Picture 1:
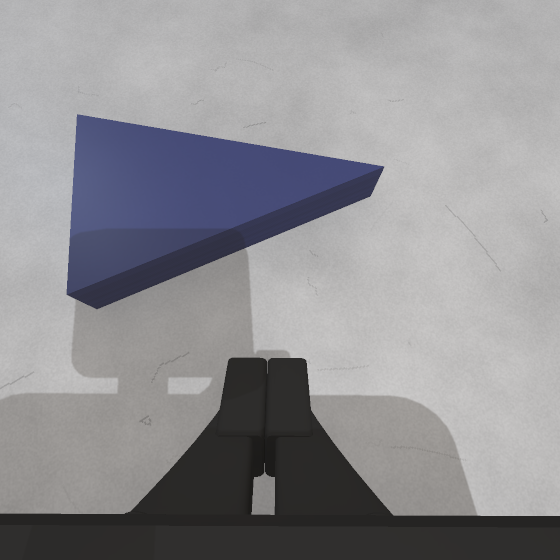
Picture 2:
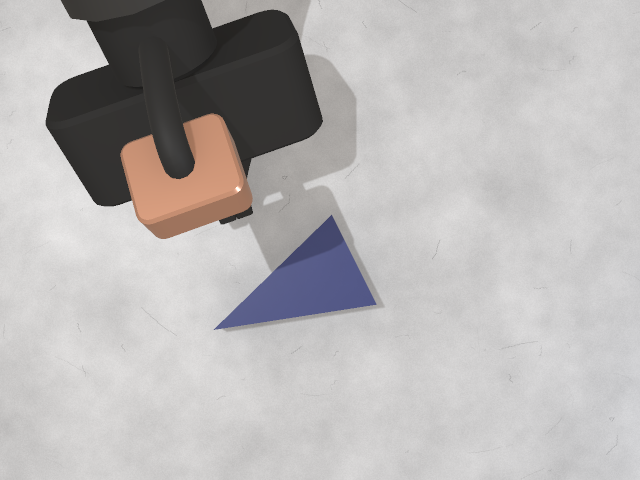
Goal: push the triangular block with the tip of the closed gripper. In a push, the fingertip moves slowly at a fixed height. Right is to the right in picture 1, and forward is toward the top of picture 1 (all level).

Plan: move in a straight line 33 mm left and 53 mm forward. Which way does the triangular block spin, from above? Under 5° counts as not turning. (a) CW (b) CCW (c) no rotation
a
